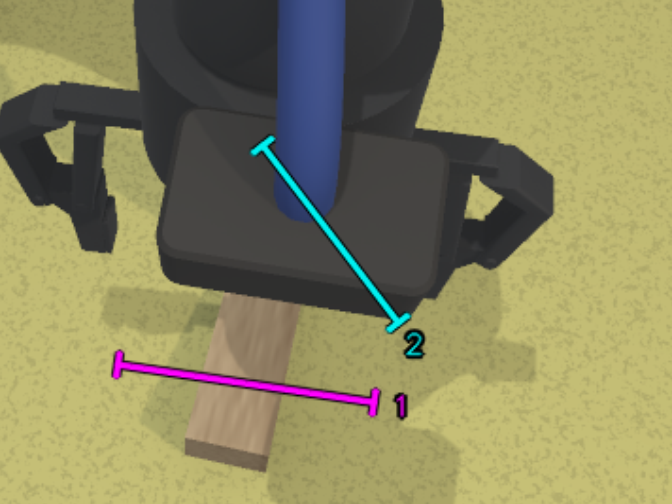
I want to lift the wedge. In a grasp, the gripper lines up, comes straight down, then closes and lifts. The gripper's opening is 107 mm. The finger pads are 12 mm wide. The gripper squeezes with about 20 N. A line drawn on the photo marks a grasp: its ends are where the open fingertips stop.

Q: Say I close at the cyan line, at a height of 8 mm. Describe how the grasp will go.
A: The fingers miss it, and close on air.
